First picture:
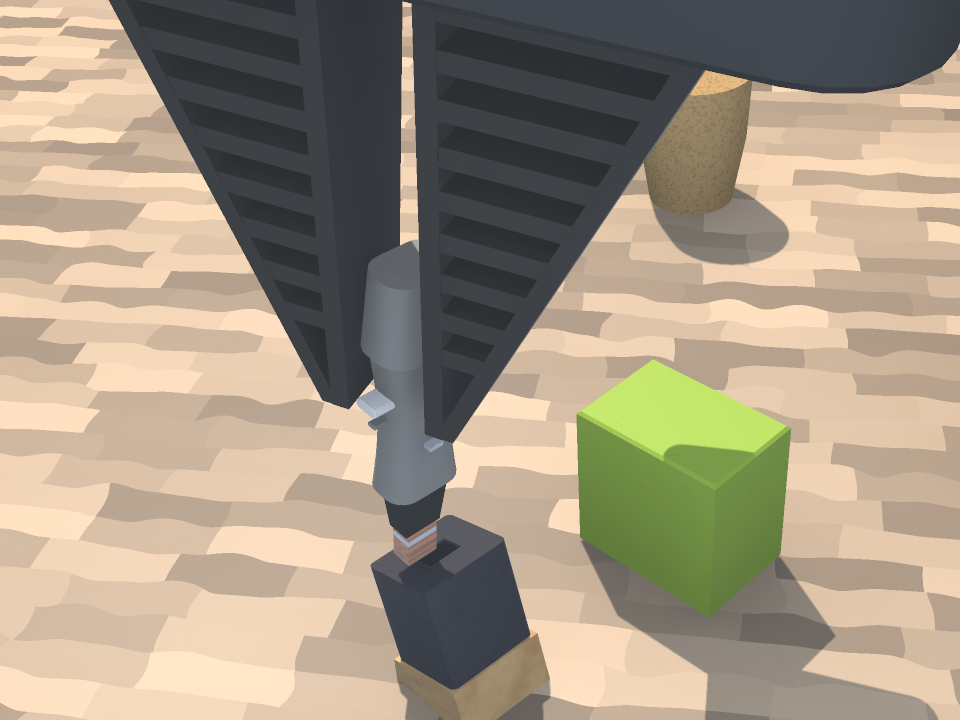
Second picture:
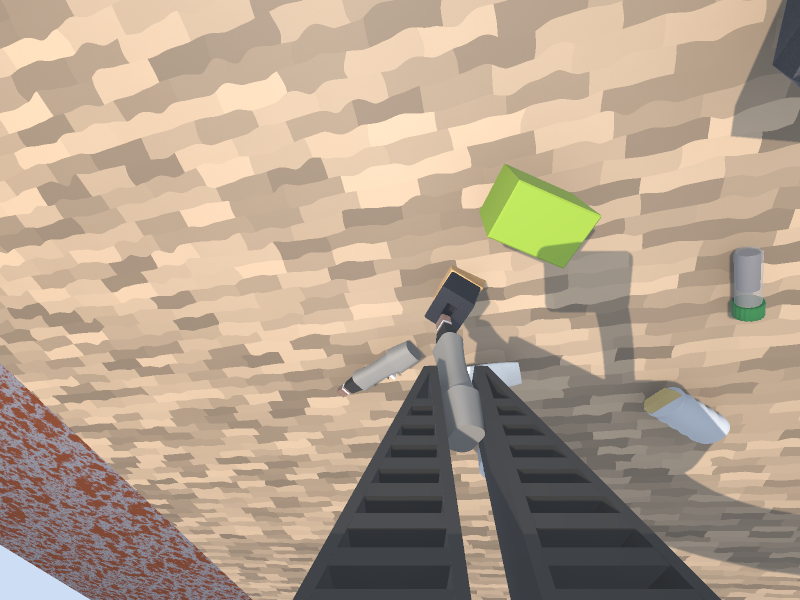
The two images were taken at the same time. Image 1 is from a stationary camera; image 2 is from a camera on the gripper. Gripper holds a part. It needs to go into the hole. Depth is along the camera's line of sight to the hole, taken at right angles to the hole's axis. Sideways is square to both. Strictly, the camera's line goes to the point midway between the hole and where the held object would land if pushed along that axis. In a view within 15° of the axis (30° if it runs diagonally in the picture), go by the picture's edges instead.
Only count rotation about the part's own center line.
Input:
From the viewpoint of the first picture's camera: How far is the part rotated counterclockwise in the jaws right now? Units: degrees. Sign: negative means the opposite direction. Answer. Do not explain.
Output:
-24
